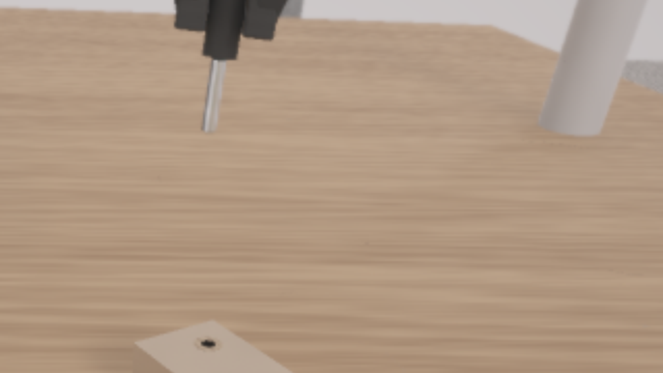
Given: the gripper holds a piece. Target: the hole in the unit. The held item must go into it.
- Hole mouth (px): (208, 343)
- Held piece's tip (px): (208, 132)
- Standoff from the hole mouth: 61.5 mm
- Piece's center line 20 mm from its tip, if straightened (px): (216, 49)
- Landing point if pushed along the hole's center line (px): (188, 340)
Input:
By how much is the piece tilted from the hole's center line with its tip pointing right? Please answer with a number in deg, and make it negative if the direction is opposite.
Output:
-3
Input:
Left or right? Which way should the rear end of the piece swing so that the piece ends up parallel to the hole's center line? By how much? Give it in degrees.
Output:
3° left
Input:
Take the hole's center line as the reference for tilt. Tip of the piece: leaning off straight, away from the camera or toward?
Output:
Toward
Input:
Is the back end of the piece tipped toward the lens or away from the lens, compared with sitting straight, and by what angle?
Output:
Away from the lens, 7°
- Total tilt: 8°
